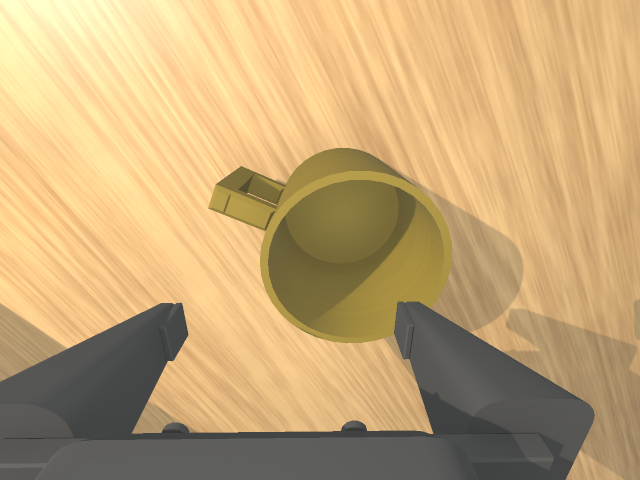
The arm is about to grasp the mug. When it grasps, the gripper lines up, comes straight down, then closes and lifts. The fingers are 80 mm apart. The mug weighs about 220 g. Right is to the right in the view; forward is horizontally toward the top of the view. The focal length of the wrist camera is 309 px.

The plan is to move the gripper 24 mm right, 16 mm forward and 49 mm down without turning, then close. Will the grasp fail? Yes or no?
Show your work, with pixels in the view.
Open fingertips: [266, 233] and [423, 232]
Their height above the table: 56 mm
Way in: a finger hits the mug at [450, 242].
Answer: Yes

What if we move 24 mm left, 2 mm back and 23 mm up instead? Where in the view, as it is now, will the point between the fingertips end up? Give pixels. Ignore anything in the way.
[209, 368]

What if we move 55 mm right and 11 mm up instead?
[446, 336]

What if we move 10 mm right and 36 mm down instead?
[316, 272]

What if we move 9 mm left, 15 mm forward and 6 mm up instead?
[262, 292]

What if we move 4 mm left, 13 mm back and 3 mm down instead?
[282, 339]

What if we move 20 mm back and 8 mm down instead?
[294, 343]

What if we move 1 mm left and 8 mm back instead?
[289, 335]
